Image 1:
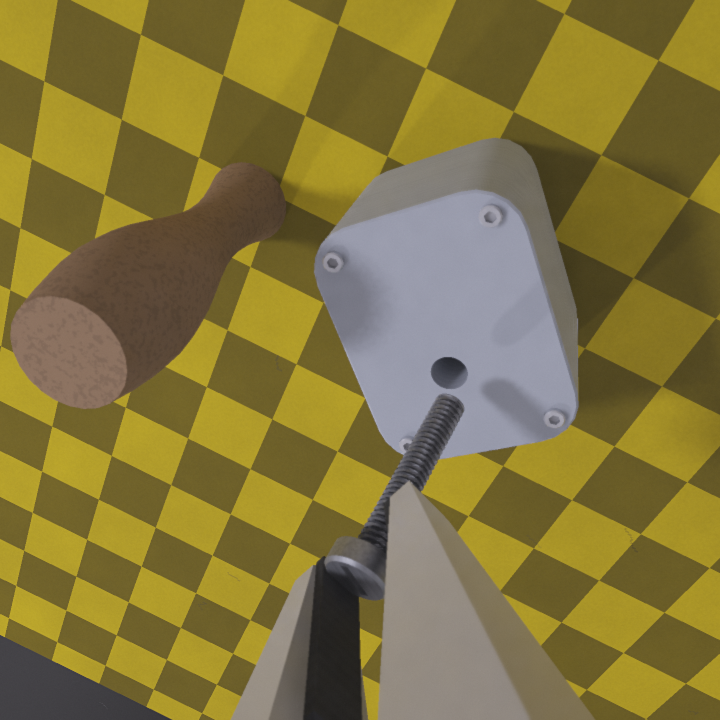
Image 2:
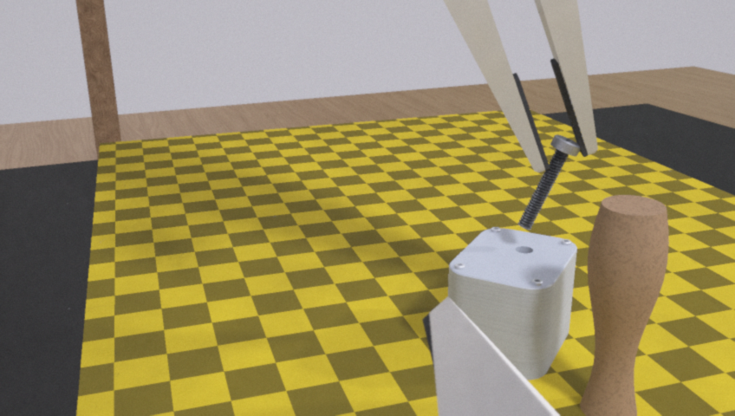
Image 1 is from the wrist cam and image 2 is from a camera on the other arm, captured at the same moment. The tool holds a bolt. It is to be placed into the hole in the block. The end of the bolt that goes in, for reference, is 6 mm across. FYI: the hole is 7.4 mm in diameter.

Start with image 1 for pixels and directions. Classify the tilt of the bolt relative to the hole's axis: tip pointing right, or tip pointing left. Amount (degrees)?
Right, 11 deg

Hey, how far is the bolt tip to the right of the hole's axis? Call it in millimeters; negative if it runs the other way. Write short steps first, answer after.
Tip at x=450, y=403, hole at x=449, y=373
Gap along the axis ≈ 9.7 mm
Pushed straight in, it lands at x=457, y=378
Its miss has a component of 8.9 px right
Scale that way ≈ 5.06 px/mm
Offset = 8.9 / 5.06 = 1.8 mm
Answer: 1.8

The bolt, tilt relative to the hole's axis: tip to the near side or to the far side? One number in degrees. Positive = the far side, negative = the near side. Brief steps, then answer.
Tip at x=450, y=403
30 mm back along its center line: x=380, y=532
If it were straight, that would be at x=424, y=505
The difference has a component of 47.3 px to the far side
At about 4.72 px/mm, that's 47.3 / 4.72 = 10.0 mm
Its back end leans asin(10.0 / 30) = 19° that way, so its tip points to the near side
Answer: -19

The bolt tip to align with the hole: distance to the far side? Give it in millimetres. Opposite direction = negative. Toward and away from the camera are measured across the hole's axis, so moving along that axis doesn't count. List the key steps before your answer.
Image 1: tip at x=450, y=403, hole at x=449, y=373
Image 2: tip at x=524, y=226, hole at x=524, y=249
Let g be the gap along the axis, d the offset away from image 1's camera, and s the offset to the right in image 1
s ≈ 1.8 mm
In image 1 it looks 5.5 mm out along the axis: 0.51 g + 0.86 d - 0.01 s = 5.5
In image 2 it looks 9.6 mm out along the axis: 0.92 g + 0.27 d + 0.28 s = 9.6
Solving: g = 9.7 mm, d = 0.7 mm
Answer: -0.7
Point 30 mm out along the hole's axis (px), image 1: x=424, y=462
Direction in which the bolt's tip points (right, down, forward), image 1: [0.45, -0.67, 0.58]
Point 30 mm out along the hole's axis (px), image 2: x=529, y=181
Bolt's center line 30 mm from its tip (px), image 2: x=557, y=161
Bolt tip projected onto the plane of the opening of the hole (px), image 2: x=522, y=248

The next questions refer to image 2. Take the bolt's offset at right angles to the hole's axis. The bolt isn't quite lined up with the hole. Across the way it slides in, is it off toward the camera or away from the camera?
away
